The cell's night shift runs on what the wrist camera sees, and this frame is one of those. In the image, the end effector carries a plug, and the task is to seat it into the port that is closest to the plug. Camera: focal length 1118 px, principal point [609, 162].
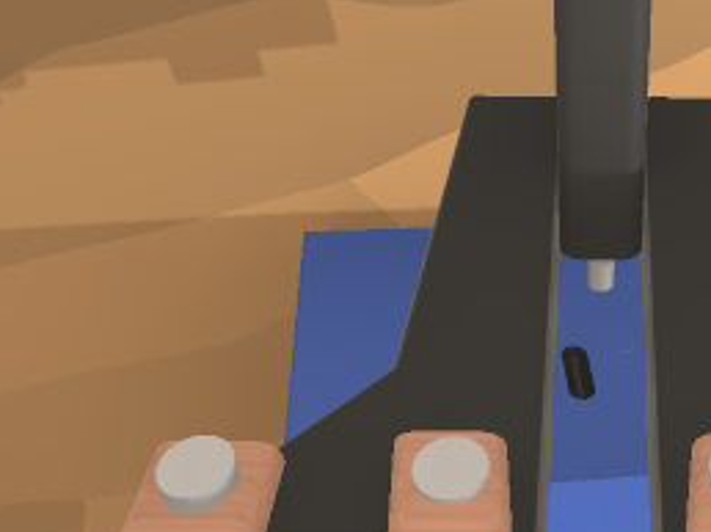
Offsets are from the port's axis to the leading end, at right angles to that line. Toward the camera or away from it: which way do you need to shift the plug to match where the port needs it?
Away
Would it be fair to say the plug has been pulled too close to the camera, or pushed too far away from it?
pulled
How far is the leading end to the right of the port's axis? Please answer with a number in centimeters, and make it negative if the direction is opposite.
0.14
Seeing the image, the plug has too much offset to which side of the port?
The right
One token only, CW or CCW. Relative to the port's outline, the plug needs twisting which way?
CCW
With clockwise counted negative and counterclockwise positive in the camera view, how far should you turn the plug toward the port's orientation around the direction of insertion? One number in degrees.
+10°
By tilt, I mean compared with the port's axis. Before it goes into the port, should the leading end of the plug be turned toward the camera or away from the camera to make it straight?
toward
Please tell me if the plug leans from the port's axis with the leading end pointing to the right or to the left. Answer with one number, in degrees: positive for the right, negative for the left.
4
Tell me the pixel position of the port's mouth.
[578, 371]
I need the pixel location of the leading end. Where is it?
[600, 263]
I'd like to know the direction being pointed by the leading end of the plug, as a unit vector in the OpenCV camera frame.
[-0.01, 0.79, 0.61]
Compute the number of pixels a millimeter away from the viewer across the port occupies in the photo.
6.1
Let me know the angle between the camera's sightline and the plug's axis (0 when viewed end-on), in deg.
47
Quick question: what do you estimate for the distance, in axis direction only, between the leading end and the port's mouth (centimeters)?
2.04
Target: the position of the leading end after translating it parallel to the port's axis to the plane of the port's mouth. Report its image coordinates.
[586, 414]
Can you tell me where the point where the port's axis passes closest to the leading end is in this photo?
[590, 224]
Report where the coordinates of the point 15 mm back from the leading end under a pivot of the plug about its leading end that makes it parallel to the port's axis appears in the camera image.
[613, 133]
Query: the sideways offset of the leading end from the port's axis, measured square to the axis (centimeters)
0.67
